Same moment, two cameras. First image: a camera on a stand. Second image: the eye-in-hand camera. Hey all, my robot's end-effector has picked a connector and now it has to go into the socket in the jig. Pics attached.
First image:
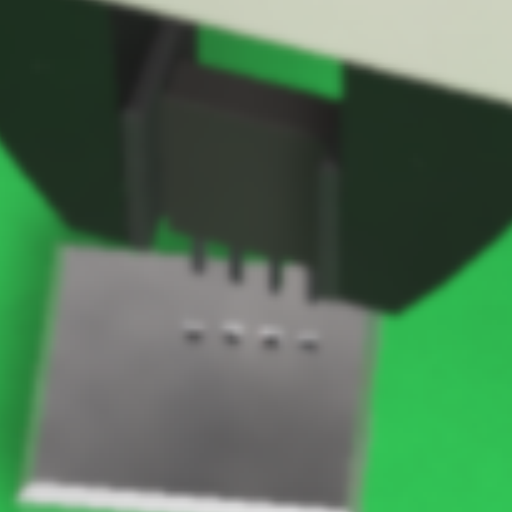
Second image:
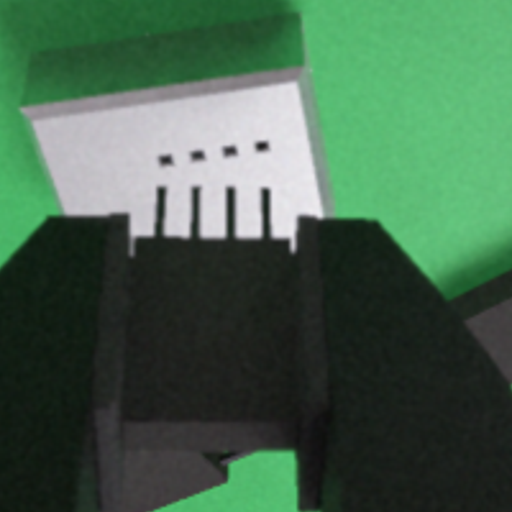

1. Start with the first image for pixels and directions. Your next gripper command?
Turn the connector 12° counterclockwise, as seen from its tail end. Shift the connector 0.5 mm left and 1.4 mm to the near side. Then push it straight in.
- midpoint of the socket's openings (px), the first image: x=250, y=337
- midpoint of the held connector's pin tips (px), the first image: x=256, y=284
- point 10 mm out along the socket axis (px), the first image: x=250, y=281
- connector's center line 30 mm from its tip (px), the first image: x=254, y=101
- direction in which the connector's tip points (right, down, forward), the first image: [0.02, 0.55, 0.84]
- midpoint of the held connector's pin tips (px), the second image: x=213, y=189
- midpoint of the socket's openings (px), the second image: x=213, y=154
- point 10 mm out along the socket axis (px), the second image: x=212, y=219
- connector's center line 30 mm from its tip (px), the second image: x=210, y=431
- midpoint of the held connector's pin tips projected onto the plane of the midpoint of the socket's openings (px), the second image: x=214, y=143
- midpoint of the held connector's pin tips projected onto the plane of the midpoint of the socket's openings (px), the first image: x=256, y=324
